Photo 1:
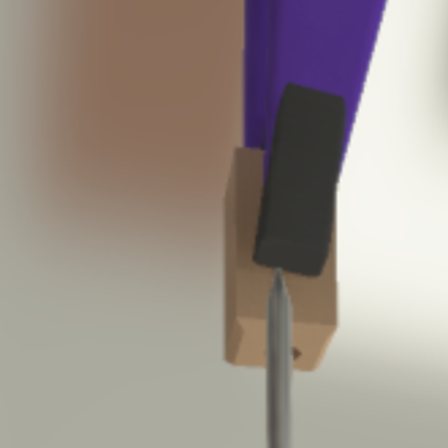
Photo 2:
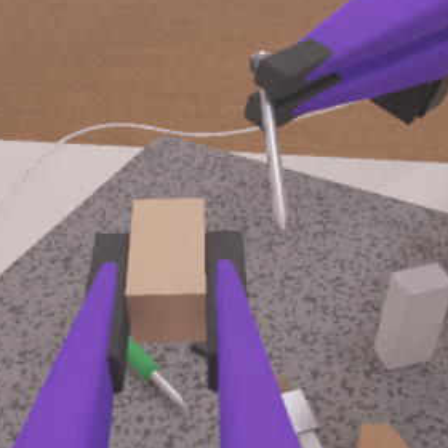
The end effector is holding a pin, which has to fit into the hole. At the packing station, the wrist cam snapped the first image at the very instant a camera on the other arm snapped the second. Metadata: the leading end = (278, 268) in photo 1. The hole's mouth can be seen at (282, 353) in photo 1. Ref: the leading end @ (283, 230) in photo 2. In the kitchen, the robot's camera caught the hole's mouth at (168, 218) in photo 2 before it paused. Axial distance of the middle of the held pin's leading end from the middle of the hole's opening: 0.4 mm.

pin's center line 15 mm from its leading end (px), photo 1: (279, 366)
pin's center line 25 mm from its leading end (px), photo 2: (275, 168)
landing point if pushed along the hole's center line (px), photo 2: (283, 232)
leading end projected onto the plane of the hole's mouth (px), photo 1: (278, 266)
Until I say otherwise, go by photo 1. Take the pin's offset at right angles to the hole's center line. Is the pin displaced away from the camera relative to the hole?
No
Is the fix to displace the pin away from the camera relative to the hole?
Yes
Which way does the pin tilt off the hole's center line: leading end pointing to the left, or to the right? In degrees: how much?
0 degrees
